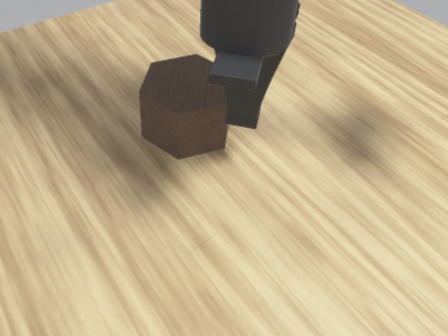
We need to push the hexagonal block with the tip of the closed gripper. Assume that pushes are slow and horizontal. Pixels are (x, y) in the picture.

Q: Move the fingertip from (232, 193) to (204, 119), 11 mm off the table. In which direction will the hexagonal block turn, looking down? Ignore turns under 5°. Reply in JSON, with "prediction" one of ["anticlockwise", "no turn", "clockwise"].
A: {"prediction": "anticlockwise"}
